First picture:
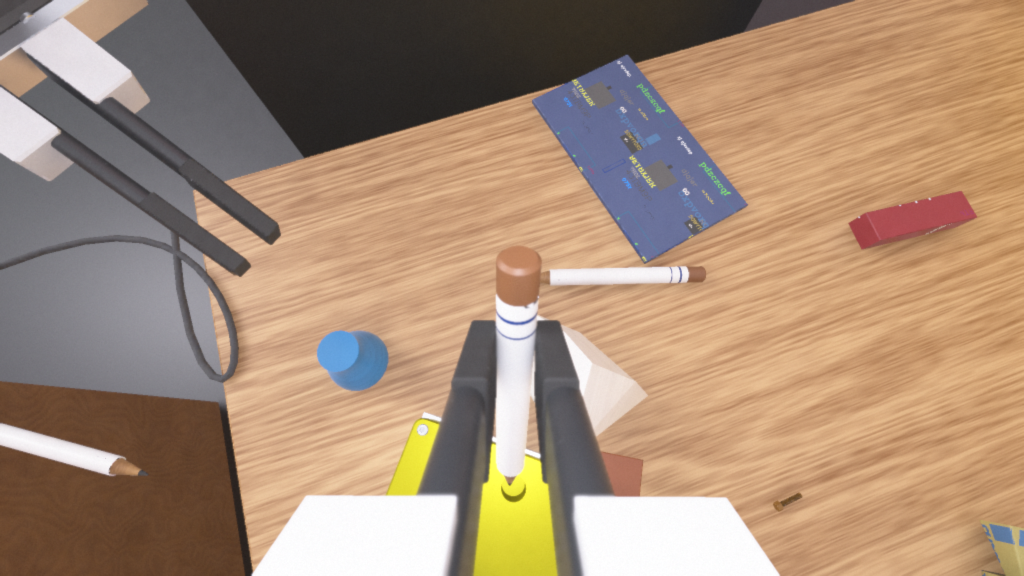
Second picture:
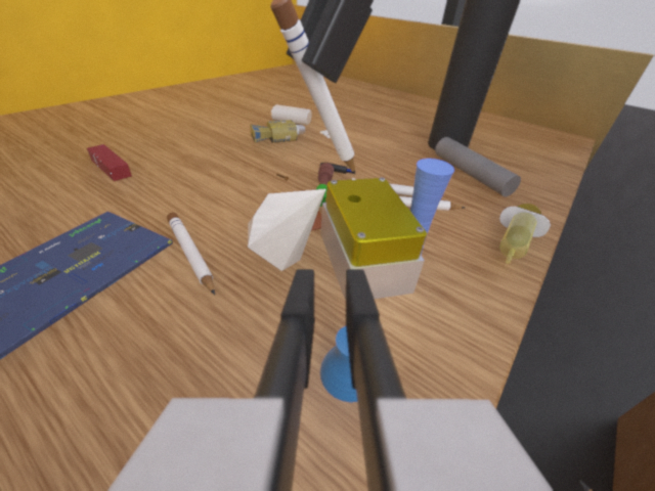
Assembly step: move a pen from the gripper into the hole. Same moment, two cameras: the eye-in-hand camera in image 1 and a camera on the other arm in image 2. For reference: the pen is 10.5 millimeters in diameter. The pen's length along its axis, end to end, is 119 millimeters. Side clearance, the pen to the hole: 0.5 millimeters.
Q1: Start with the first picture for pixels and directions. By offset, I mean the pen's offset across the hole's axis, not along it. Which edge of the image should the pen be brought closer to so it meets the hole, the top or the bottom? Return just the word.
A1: bottom

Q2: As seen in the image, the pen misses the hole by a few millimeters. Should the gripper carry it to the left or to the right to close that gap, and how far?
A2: To the right, 1.9 mm

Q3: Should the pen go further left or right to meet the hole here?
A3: right

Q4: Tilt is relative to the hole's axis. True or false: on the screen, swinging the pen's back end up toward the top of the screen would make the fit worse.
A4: True
